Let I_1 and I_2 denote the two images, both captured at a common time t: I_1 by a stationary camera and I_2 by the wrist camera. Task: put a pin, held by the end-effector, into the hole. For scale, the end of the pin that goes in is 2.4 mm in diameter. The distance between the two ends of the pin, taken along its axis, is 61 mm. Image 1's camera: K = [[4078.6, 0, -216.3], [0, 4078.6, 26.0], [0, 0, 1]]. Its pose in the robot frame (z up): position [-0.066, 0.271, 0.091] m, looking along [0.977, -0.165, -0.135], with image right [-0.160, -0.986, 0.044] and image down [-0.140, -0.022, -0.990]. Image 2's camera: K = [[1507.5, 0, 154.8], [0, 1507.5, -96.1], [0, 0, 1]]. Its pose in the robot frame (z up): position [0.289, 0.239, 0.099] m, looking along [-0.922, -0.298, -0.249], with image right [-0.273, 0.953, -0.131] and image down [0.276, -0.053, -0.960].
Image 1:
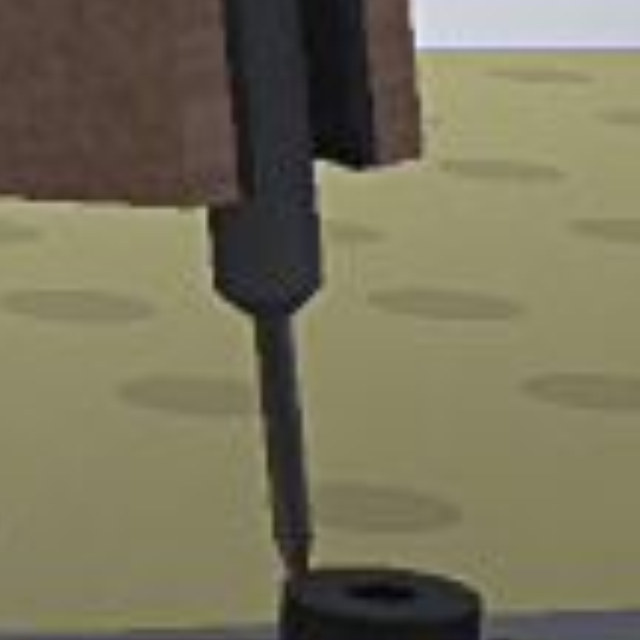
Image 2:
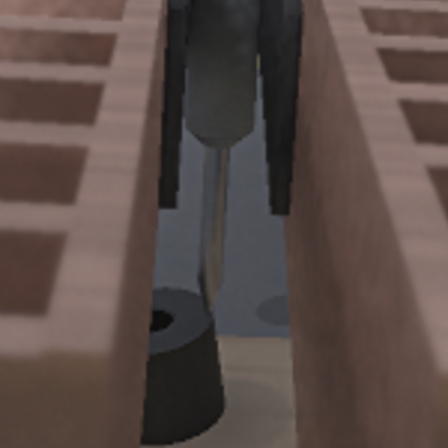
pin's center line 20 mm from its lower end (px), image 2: (218,119)
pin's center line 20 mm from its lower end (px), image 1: (268,276)

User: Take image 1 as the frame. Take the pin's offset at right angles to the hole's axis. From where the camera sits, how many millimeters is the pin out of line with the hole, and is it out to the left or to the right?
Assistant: 5.0 mm, to the left

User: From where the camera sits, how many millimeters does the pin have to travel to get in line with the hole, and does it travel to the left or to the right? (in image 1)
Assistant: 5.0 mm, to the right

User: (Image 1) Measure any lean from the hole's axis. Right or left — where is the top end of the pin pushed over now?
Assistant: It is pushed over to the left.

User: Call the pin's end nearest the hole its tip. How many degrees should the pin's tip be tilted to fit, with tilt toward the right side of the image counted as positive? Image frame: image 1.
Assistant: -8°

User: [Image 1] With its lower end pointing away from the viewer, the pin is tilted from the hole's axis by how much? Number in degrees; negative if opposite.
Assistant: +5

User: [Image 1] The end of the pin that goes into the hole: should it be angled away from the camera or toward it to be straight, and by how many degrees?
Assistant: Toward the camera, 5°
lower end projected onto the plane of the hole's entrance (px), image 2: (208,316)
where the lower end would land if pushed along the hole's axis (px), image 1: (298,596)

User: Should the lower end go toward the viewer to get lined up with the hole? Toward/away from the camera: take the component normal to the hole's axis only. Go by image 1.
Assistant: no

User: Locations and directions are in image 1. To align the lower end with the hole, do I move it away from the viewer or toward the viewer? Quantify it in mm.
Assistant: 2.6 mm away
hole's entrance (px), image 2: (150,319)
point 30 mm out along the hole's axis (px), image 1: (413,106)
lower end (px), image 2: (207,314)
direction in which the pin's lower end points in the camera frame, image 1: [0.12, 0.97, 0.20]
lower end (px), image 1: (298,593)
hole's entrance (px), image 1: (381,592)
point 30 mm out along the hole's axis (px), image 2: (106,25)
